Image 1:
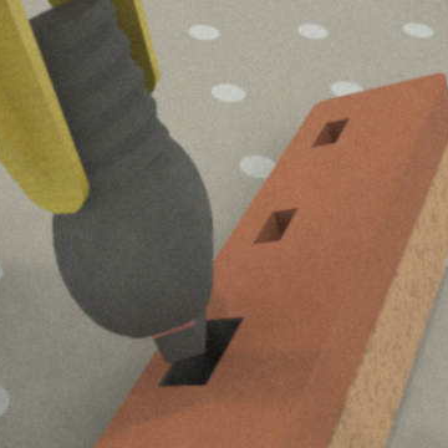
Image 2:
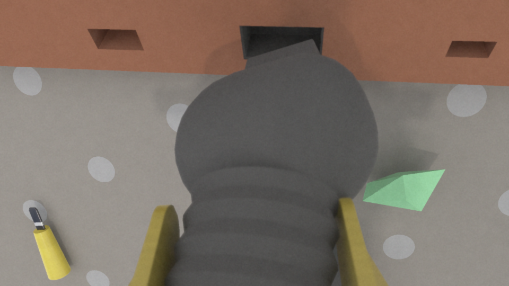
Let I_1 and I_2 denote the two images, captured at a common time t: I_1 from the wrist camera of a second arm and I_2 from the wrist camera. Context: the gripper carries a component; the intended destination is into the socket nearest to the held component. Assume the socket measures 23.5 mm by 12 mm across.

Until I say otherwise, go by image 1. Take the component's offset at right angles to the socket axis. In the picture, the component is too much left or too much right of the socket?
Too much left
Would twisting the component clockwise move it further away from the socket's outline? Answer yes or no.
No
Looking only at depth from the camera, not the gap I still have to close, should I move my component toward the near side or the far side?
Toward the far side.
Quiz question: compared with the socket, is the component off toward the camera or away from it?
Toward it
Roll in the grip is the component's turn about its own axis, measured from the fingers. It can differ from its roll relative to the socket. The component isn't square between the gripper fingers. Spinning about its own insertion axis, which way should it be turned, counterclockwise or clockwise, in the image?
clockwise
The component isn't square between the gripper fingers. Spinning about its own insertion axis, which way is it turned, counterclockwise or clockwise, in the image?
counterclockwise
